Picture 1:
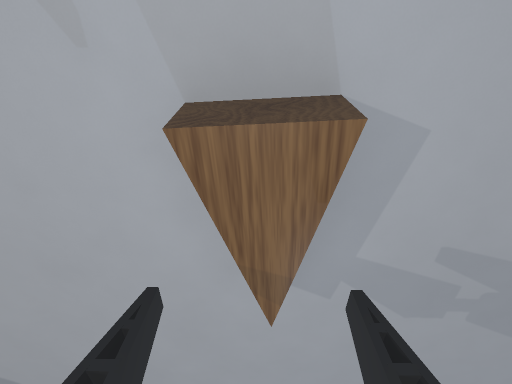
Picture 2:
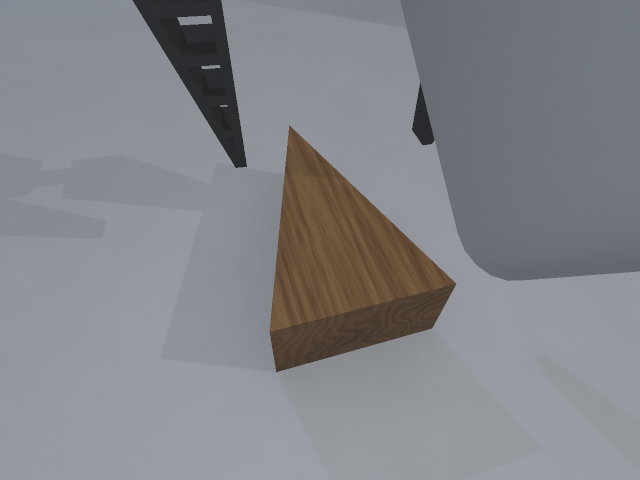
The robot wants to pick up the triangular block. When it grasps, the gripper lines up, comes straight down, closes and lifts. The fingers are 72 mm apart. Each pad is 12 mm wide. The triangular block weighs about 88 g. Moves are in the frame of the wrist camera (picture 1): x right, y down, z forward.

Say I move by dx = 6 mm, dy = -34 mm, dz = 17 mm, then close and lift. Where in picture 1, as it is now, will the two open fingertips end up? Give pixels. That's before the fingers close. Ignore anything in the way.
(186, 207) and (348, 209)

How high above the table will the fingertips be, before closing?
27 mm

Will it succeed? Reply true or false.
true

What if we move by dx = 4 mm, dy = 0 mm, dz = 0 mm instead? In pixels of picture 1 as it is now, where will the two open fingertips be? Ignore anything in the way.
(171, 297) and (358, 299)

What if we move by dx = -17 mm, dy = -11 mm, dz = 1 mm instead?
(118, 267) and (304, 270)

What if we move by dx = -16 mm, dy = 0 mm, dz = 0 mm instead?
(120, 297) and (307, 299)

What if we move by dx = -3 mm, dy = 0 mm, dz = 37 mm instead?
(180, 269) and (318, 271)

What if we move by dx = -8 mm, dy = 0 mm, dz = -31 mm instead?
(94, 339) and (357, 343)

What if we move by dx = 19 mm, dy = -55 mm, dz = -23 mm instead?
(199, 144) and (437, 147)
